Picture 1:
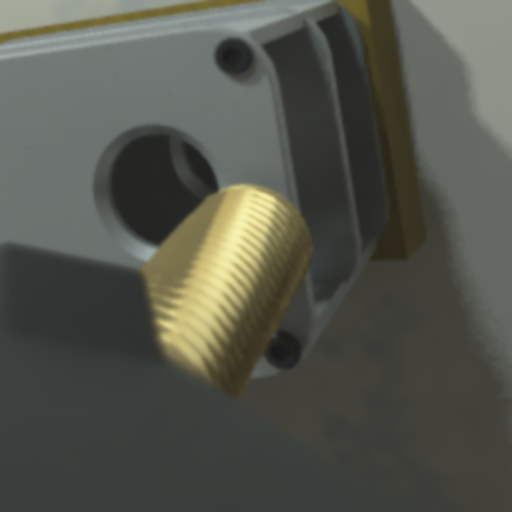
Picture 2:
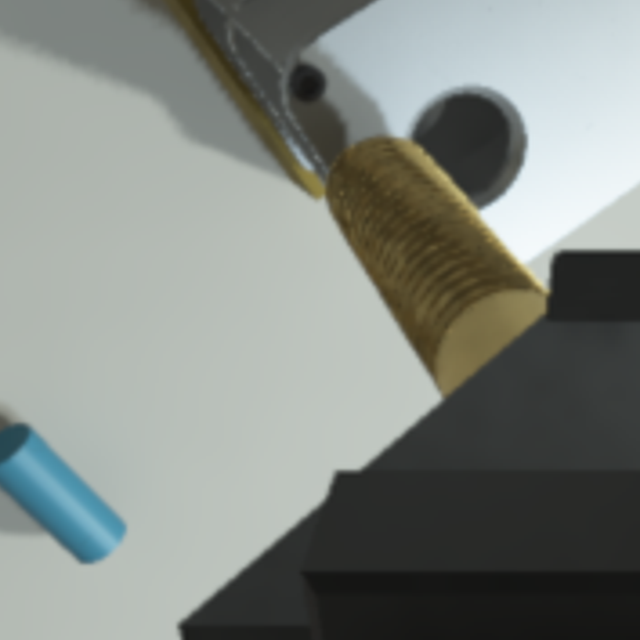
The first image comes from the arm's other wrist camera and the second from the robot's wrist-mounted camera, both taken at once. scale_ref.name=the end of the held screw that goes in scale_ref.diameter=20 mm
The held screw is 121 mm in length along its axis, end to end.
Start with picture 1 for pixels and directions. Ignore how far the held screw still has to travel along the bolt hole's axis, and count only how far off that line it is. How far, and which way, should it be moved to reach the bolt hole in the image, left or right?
18.6 mm left
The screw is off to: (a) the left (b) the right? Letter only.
b
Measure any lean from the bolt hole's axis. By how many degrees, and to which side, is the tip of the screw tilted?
3° to the left
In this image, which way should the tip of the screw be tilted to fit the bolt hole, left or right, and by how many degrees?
Right, 3 degrees
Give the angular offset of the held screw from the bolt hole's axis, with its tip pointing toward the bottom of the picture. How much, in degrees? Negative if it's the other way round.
-1
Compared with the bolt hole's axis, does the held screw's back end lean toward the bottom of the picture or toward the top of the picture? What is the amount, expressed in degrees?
Down, 1 deg
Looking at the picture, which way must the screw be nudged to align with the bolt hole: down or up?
Up
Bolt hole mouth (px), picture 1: (158,194)
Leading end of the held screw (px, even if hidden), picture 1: (251,241)
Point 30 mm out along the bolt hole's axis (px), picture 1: (89,240)
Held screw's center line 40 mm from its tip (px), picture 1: (184,331)
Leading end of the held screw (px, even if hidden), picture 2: (379,187)
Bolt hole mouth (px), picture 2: (465,151)
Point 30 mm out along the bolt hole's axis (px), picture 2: (534,209)
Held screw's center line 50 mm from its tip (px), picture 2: (473,312)
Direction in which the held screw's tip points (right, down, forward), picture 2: [-0.42, -0.44, 0.79]
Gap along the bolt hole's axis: 6.9 mm
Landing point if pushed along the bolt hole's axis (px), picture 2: (367,174)
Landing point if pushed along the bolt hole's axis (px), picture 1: (262,230)
